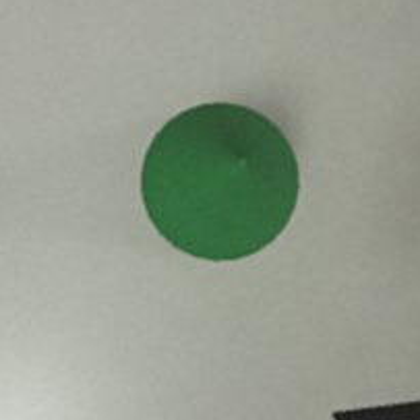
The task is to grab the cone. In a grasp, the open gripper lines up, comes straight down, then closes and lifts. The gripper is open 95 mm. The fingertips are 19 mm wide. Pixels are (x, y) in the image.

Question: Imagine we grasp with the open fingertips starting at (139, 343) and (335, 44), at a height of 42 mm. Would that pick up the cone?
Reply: Yes
